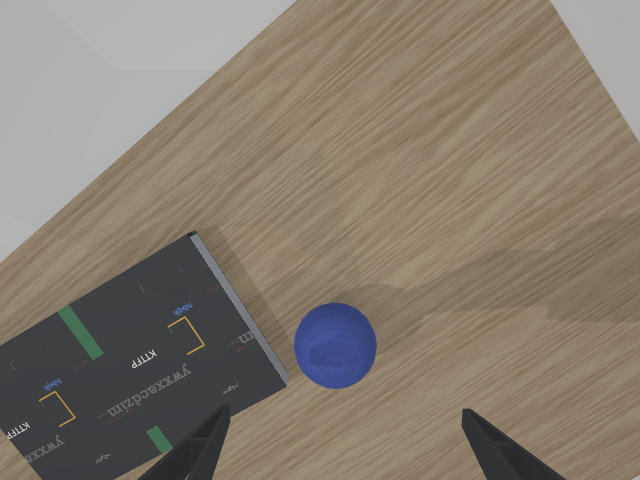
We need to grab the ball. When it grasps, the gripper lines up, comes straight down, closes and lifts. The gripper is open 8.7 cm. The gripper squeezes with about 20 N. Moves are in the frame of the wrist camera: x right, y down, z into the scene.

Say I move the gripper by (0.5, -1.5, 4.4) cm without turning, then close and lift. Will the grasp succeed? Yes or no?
Yes

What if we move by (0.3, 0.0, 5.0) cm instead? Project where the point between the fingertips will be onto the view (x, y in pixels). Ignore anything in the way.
(344, 367)

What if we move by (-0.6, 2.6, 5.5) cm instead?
(327, 413)

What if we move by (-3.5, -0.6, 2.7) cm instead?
(263, 373)
